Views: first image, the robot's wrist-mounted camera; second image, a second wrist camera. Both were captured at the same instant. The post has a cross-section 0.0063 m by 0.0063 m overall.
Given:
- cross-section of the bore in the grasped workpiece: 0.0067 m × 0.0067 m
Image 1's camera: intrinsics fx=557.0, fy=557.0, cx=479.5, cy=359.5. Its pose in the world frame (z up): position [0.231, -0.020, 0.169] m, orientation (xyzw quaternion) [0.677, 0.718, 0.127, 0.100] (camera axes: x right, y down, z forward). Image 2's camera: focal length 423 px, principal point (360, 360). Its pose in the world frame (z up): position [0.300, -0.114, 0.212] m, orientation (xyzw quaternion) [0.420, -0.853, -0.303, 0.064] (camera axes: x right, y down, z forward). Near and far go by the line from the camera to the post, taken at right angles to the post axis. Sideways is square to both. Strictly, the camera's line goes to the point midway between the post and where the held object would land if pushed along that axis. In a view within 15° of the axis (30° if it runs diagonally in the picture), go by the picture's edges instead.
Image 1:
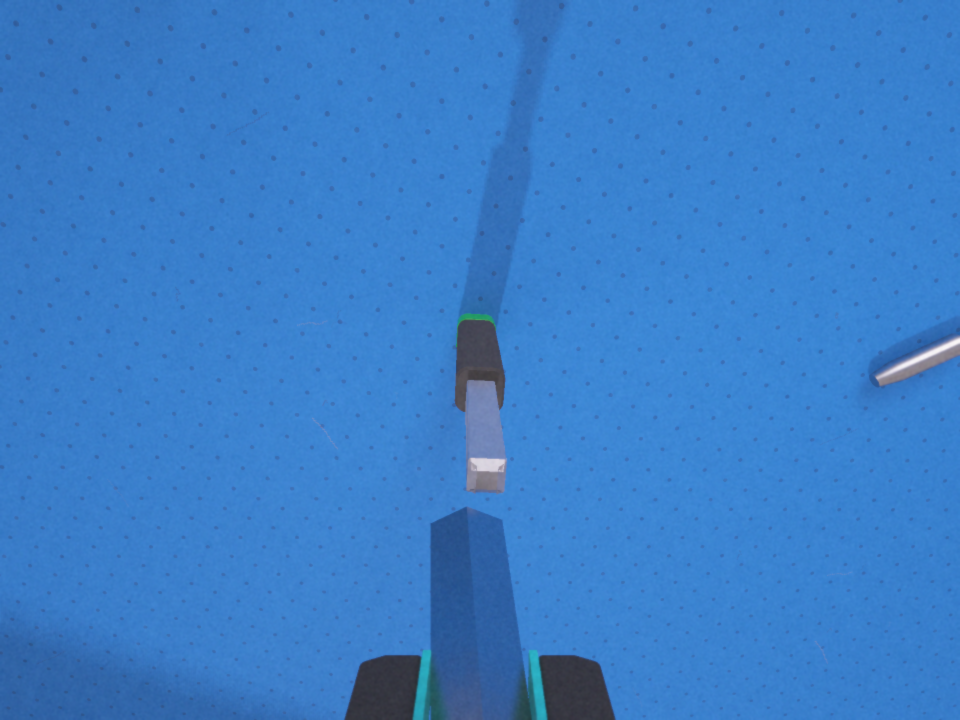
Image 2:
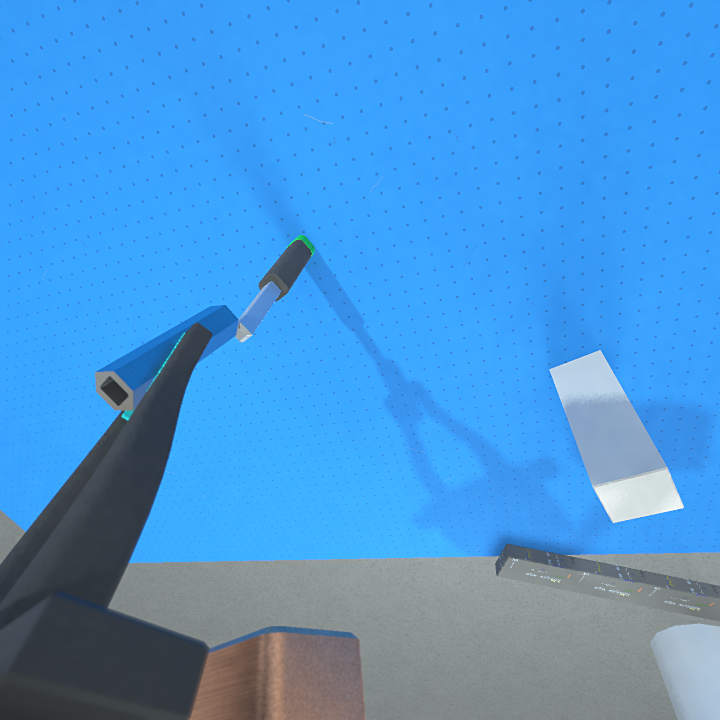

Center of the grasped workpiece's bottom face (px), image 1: (466, 534)
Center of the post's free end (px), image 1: (486, 480)
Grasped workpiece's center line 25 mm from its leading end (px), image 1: (477, 692)
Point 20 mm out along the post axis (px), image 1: (492, 561)
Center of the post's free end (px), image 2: (239, 335)
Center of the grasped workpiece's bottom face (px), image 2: (223, 320)
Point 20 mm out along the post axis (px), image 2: (216, 367)
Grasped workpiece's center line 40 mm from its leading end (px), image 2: (136, 377)
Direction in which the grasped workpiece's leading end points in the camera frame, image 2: [0.31, -0.45, 0.83]
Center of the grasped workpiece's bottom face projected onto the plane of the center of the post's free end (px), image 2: (227, 315)
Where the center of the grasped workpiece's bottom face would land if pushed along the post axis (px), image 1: (466, 521)
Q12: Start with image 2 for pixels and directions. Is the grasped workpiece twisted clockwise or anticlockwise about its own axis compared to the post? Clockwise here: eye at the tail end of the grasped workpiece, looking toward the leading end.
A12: Anticlockwise
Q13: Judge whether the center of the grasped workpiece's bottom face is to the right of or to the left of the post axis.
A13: Left
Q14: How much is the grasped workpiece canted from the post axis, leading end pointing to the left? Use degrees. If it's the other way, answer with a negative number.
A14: -11.7
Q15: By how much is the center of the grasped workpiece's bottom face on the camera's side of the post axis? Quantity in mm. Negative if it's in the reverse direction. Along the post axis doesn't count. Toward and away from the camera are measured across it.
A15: 4.2
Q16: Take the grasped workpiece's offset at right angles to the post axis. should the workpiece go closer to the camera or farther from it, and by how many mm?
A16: farther from the camera, 4.2 mm
